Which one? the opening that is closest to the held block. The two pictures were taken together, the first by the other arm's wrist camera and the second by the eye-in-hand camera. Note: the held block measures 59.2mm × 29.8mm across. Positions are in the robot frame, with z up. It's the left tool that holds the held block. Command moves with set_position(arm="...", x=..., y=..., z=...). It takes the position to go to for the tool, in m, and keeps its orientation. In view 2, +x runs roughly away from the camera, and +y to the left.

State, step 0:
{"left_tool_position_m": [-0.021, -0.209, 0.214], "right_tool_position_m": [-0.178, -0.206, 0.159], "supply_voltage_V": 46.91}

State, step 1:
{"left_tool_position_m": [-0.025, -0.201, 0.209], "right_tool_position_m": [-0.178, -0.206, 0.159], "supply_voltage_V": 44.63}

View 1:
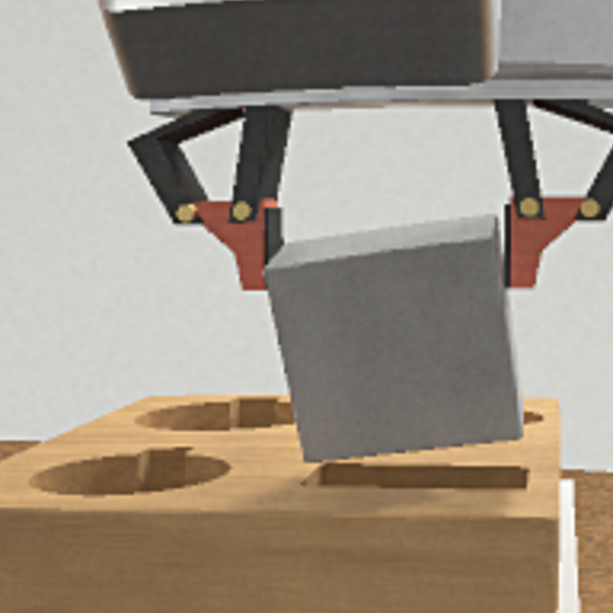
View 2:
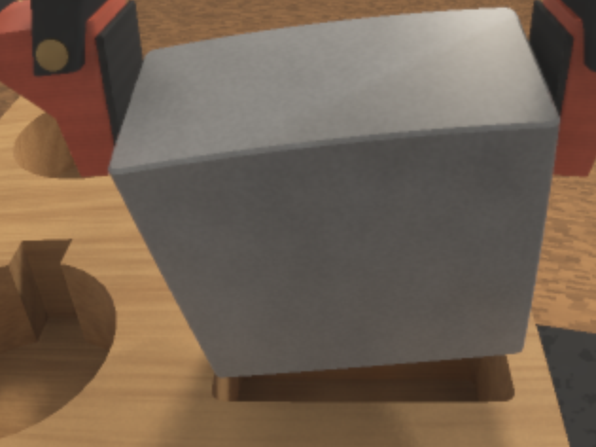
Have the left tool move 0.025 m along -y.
set_position(arm="left", x=-0.025, y=-0.226, z=0.209)

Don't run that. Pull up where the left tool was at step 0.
[-0.021, -0.209, 0.214]
